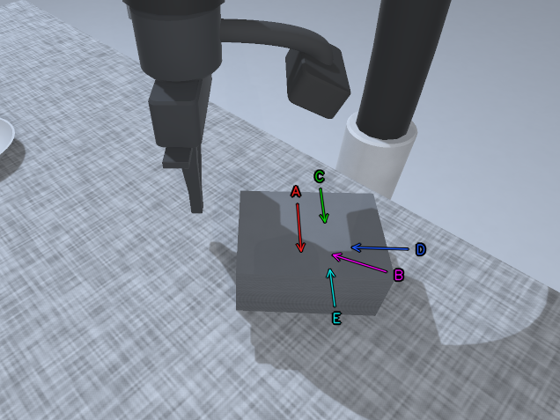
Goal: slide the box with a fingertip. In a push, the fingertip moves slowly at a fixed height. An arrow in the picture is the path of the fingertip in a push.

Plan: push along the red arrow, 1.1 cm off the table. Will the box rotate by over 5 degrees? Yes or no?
No
